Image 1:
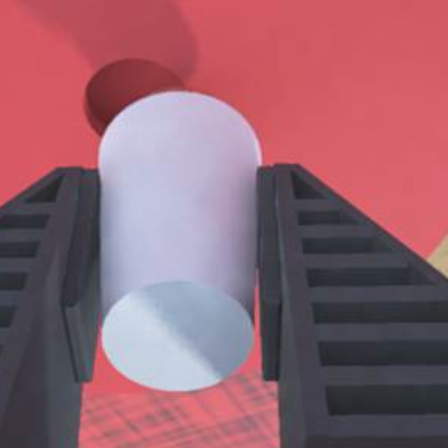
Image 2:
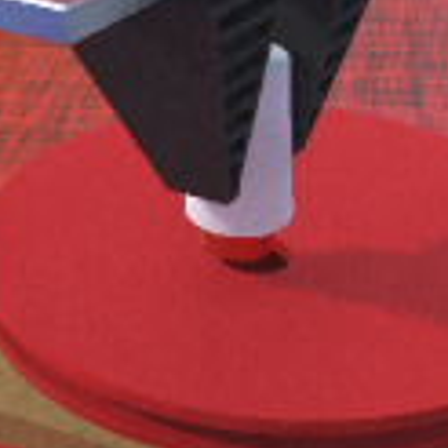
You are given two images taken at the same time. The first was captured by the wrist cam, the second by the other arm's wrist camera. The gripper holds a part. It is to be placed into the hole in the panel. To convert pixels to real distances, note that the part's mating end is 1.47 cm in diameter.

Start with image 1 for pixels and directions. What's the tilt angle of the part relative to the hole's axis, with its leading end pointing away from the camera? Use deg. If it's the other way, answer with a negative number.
2
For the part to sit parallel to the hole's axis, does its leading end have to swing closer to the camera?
yes
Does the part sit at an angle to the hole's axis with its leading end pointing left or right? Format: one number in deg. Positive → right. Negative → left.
-1
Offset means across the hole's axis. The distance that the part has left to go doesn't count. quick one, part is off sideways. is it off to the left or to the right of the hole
to the right
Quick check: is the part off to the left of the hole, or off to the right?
It's off to the right.
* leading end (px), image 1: (180, 131)
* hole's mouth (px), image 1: (136, 106)
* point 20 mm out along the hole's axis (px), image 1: (125, 193)
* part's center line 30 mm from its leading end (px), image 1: (178, 277)
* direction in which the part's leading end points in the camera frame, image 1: [-0.03, -0.58, 0.81]
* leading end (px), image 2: (237, 241)
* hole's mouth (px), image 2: (255, 253)
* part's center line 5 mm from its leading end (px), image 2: (238, 219)
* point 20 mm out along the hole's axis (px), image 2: (259, 164)
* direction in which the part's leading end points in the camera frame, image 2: [-0.10, 0.79, 0.61]
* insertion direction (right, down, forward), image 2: [-0.09, 0.81, 0.58]
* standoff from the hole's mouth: 5.6 mm
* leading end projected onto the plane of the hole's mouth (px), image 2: (236, 266)
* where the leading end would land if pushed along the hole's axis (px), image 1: (181, 109)
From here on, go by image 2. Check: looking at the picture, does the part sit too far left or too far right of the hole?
Too far left
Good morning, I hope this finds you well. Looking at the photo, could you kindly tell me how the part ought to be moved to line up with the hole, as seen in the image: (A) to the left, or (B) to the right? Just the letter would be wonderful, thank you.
B
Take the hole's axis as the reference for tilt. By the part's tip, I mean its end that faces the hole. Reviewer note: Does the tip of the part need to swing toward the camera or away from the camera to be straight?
The tip needs to swing 2° toward the camera.
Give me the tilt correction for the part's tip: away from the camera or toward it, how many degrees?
Toward the camera, 2°
